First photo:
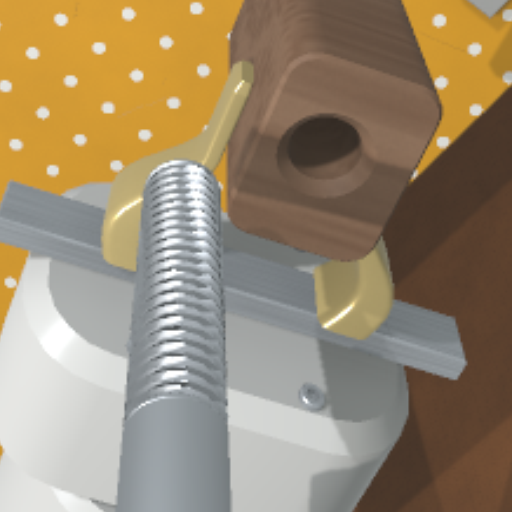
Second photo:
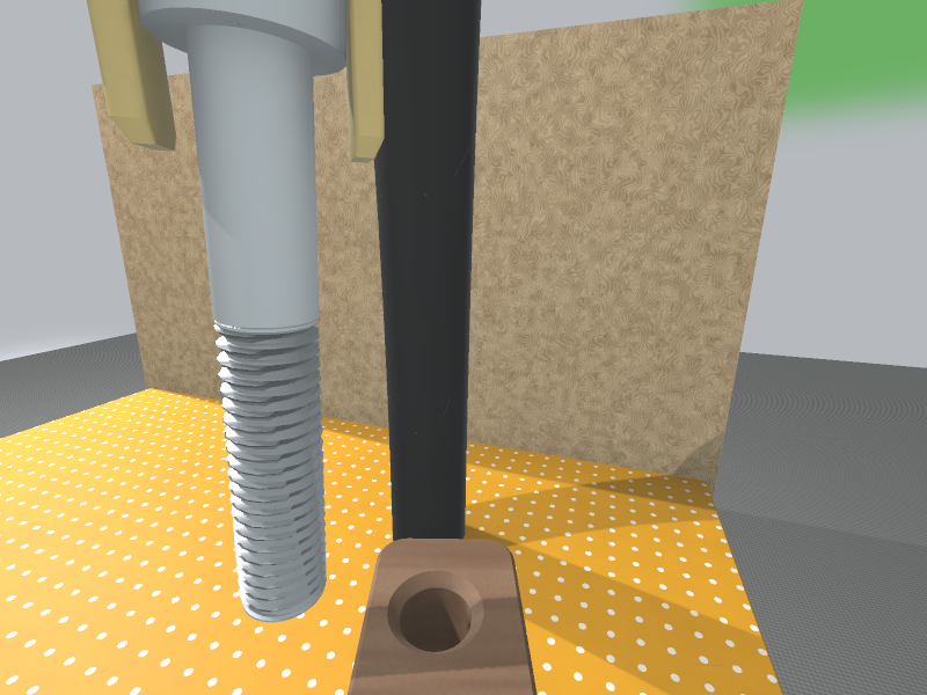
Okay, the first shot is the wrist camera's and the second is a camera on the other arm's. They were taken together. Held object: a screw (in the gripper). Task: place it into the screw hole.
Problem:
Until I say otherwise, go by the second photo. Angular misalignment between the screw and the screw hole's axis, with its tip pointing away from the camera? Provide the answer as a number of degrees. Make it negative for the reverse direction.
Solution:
0

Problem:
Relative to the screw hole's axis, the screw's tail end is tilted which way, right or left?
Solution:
right

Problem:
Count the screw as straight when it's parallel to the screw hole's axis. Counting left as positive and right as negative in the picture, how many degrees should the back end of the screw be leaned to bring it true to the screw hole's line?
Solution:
2°

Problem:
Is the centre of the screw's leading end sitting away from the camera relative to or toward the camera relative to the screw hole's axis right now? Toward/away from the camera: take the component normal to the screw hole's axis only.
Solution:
toward

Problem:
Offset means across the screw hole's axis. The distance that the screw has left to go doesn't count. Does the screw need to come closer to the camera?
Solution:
No.
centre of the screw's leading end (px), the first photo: [181, 189]
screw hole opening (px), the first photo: [326, 156]
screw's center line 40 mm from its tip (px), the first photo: [175, 423]
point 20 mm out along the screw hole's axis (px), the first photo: [339, 242]
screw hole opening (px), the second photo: [435, 608]
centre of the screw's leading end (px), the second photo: [284, 589]
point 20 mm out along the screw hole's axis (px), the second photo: [437, 510]
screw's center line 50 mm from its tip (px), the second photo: [264, 245]
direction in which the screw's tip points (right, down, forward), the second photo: [-0.07, 0.95, 0.29]
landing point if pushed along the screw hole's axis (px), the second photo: [291, 643]
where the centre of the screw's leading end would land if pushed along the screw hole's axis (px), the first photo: [185, 147]

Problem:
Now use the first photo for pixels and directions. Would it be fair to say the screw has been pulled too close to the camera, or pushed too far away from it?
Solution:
pulled

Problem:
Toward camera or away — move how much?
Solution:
2.3 mm away from the camera.
